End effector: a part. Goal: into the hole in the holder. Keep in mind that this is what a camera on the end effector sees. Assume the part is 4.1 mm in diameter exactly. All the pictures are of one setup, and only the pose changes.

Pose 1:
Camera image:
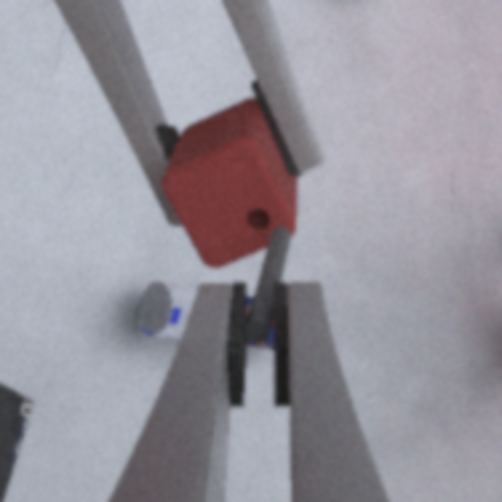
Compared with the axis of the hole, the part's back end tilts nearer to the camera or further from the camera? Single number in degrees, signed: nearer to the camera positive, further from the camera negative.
2
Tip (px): (281, 236)
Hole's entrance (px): (257, 219)
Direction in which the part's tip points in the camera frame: [0.09, -0.26, 0.96]

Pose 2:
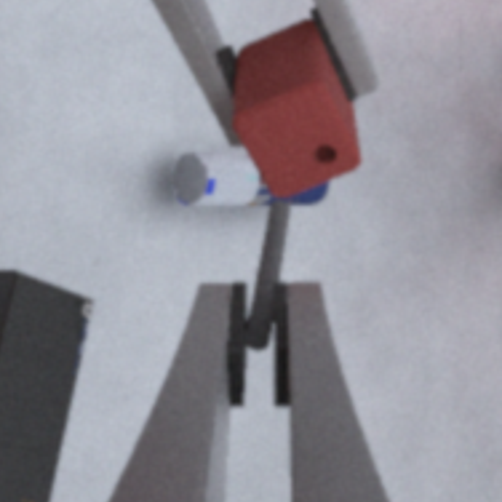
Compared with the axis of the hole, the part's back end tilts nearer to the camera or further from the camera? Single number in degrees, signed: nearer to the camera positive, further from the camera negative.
7
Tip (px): (280, 209)
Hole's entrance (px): (325, 155)
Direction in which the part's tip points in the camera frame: [0.08, -0.41, 0.91]

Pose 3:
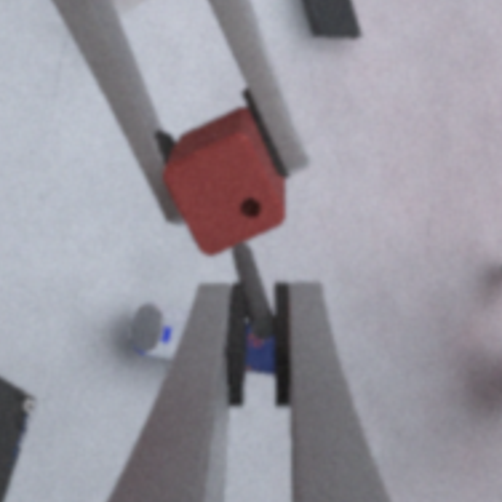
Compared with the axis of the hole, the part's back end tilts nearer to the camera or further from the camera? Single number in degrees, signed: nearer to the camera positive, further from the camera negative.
4
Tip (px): (241, 252)
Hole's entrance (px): (250, 208)
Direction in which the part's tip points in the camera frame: [-0.11, -0.17, 0.98]

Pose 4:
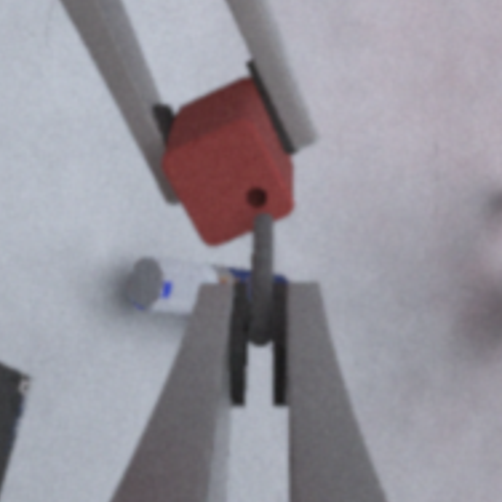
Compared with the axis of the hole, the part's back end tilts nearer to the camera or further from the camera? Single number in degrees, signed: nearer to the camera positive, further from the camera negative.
0
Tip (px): (263, 222)
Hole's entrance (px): (256, 198)
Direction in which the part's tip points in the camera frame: [0.00, -0.34, 0.94]

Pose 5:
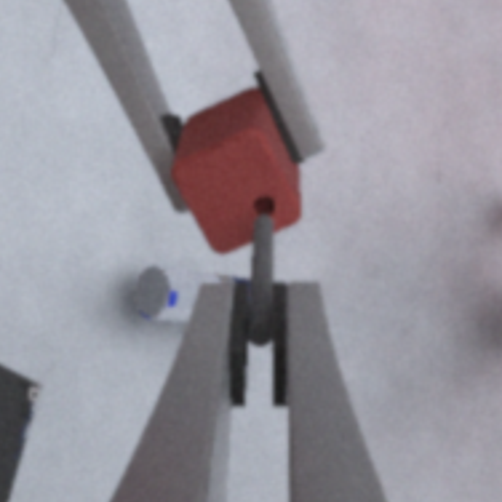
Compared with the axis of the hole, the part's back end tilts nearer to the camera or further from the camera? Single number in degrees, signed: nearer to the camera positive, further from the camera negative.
0
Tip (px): (263, 224)
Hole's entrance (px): (264, 206)
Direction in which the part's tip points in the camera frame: [0.00, -0.32, 0.95]

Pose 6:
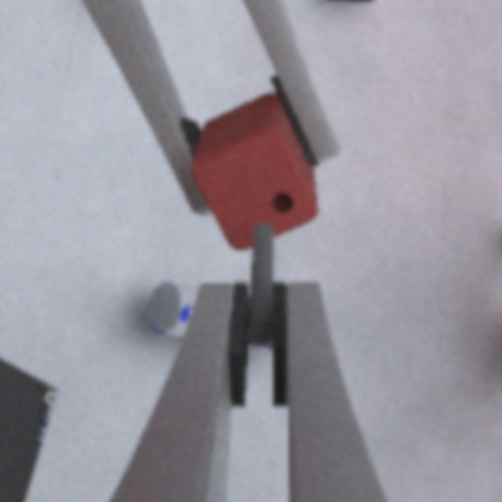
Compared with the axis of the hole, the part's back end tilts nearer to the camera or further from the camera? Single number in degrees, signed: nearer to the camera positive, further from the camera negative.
0
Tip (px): (264, 232)
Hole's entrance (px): (282, 203)
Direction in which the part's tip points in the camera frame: [0.00, -0.28, 0.96]

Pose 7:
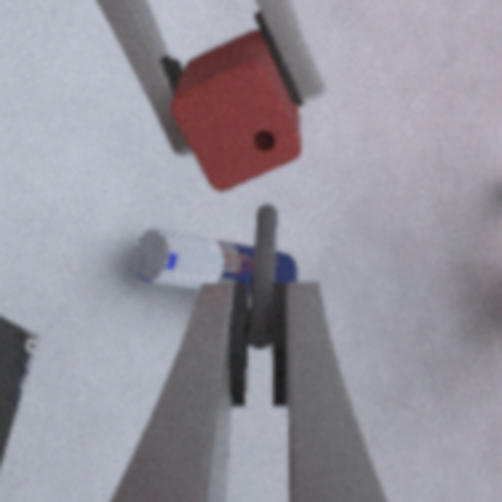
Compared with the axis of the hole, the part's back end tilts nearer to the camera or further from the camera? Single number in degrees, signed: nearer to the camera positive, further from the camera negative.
-4
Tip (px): (267, 213)
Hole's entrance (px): (264, 141)
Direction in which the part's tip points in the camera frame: [0.02, -0.39, 0.92]

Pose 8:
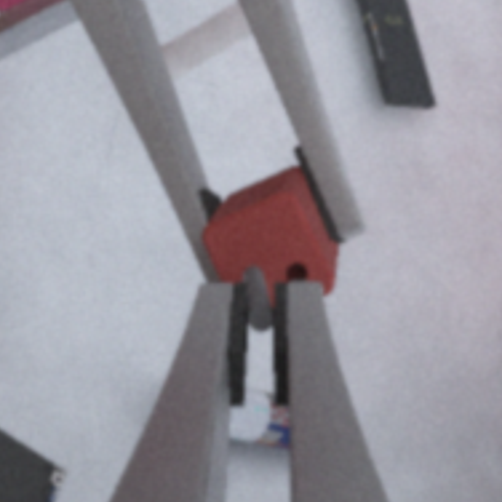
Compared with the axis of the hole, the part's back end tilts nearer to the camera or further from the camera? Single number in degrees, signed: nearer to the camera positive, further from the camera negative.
9
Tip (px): (253, 275)
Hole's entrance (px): (296, 274)
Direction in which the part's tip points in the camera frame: [-0.06, -0.03, 1.00]
